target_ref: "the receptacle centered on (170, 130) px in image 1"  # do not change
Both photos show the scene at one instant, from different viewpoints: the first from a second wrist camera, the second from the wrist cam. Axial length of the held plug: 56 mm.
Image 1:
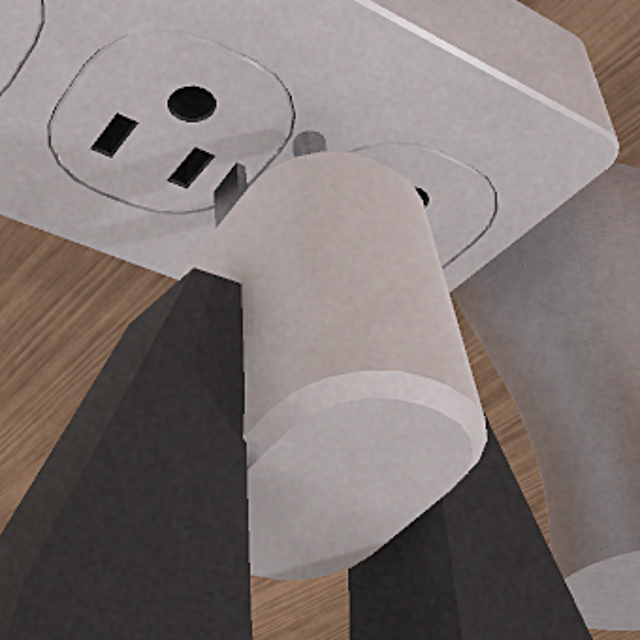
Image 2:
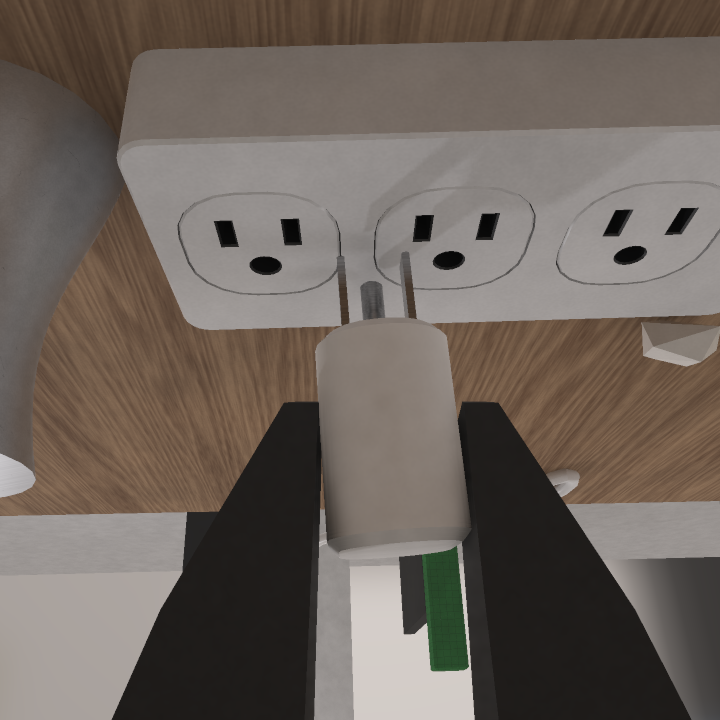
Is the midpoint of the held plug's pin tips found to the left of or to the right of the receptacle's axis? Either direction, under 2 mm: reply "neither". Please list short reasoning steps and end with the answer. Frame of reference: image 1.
Tip at (285, 170), receptacle at (170, 130)
Gap along the axis ≈ 3.3 mm
Pushed straight in, it lands at (284, 154)
Its miss has a component of 112.8 px right
Scale that way ≈ 6.95 px/mm
Offset = 112.8 / 6.95 = 16.2 mm
So: Right
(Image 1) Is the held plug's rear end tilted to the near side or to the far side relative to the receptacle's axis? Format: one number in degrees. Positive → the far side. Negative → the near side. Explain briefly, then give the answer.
If it were straight, the held plug would be seen about 46° from end-on
It's seen about 39° from end-on
Its rear end leans 46 - 39 = 7° to the near side, so its tip points to the far side
So: -7
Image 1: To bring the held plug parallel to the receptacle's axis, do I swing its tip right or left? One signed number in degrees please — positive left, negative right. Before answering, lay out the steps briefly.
Tip at (285, 170)
50 mm back along its center line: (325, 453)
If it were straight, that would be at (307, 486)
The difference has a component of 16.2 px right
At about 8.92 px/mm, that's 16.2 / 8.92 = 1.8 mm
Its rear end leans asin(1.8 / 50) = 2° that way, so its tip points left
So: -2
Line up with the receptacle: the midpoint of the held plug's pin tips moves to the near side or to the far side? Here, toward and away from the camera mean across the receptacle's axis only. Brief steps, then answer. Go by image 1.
Image 1: tip at (285, 170), receptacle at (170, 130)
Image 2: tip at (371, 272), receptacle at (452, 243)
Let g be the gap along the axis, d the offset away from image 1's camera, and s the offset to the right in image 1
s ≈ 16.2 mm
In image 1 it looks 5.1 mm out along the axis: 0.69 g + 0.72 d - 0.05 s = 5.1
In image 2 it looks 3.5 mm out along the axis: 0.81 g - 0.55 d + 0.22 s = 3.5
Solving: g = 3.3 mm, d = 5.0 mm
So: Near side
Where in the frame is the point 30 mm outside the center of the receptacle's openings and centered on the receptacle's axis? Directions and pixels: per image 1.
(166, 299)
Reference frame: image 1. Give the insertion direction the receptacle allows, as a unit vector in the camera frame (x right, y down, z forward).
[-0.03, -0.77, 0.64]
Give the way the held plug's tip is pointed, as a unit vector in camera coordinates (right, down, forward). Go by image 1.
[-0.07, -0.67, 0.74]
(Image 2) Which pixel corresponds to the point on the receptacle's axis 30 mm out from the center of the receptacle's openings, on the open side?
(467, 376)
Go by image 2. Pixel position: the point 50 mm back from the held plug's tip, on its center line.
(394, 518)
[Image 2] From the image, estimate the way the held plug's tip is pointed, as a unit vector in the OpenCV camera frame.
[-0.08, -0.94, 0.34]
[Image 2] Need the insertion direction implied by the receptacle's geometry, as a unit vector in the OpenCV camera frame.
[-0.04, -0.89, 0.46]
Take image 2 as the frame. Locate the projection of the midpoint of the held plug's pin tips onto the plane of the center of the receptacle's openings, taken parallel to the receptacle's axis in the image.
(371, 259)
